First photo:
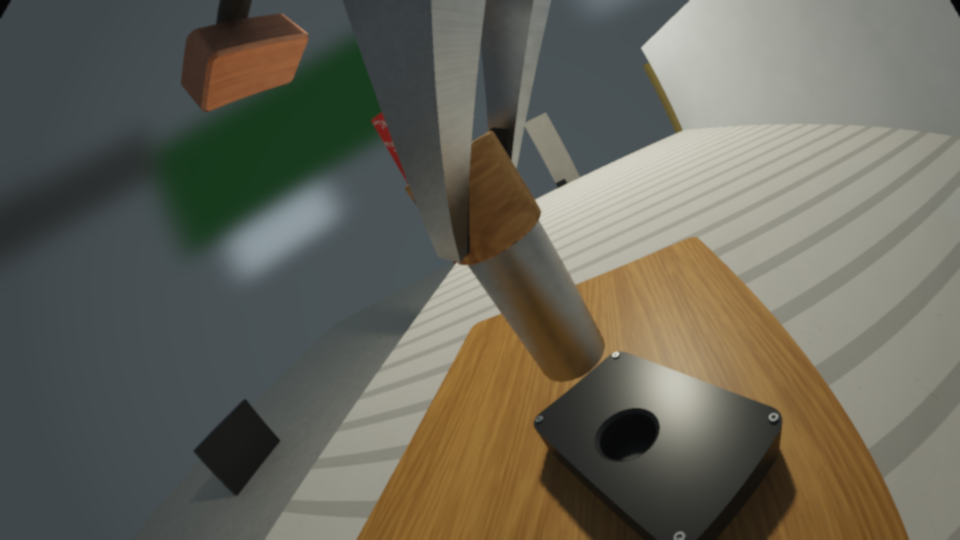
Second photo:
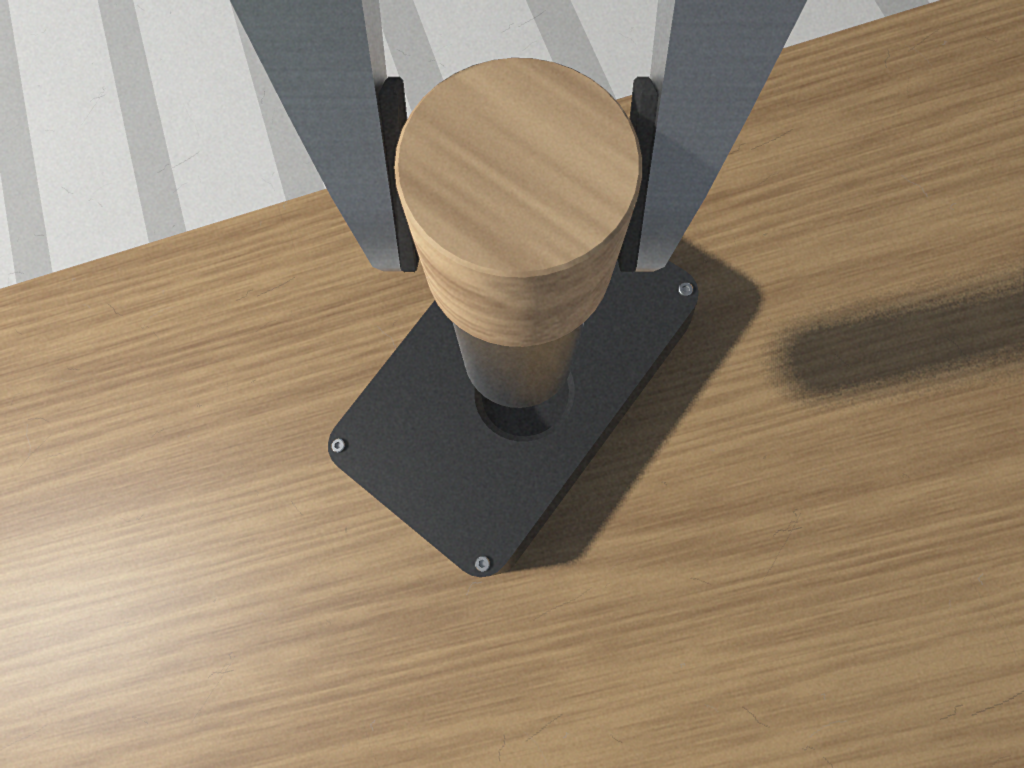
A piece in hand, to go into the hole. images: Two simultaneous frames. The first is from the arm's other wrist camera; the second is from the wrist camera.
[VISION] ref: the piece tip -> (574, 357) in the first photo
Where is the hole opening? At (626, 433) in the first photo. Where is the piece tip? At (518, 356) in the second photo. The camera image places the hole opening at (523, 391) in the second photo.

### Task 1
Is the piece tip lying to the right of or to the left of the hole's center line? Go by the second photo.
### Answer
right
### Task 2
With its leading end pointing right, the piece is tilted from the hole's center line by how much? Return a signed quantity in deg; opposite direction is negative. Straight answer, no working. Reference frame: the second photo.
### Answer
-8
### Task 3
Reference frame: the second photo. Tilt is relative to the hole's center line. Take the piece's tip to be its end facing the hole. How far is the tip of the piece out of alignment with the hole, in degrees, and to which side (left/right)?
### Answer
8 degrees, left
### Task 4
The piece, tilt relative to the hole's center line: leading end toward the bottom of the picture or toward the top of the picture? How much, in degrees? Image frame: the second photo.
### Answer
down, 1 deg
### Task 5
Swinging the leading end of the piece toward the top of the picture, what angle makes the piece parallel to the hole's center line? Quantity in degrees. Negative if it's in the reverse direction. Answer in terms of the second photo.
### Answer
1
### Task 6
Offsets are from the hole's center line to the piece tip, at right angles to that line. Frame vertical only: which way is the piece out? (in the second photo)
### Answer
Toward the bottom
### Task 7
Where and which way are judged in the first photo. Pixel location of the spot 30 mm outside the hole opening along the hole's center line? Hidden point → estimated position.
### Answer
(608, 390)
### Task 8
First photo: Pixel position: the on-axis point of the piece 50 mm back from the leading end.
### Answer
(507, 249)
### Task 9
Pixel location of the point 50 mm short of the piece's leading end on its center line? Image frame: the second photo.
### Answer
(518, 271)
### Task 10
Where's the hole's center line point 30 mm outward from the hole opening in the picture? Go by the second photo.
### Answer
(509, 367)
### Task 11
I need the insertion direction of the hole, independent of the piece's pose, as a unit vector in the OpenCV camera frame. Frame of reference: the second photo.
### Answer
[0.14, 0.24, 0.96]
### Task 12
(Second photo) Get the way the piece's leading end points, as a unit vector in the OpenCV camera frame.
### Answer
[0.00, 0.25, 0.97]
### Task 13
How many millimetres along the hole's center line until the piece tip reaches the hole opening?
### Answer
54.9 mm
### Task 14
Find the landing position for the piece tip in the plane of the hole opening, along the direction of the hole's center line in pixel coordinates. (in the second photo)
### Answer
(543, 403)
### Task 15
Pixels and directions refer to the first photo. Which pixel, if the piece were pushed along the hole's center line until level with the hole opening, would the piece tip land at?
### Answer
(615, 444)
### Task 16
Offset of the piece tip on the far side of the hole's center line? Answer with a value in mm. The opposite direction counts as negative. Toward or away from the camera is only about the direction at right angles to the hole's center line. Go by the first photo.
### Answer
-3.4
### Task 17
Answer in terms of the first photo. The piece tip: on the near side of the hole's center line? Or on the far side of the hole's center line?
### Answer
near side
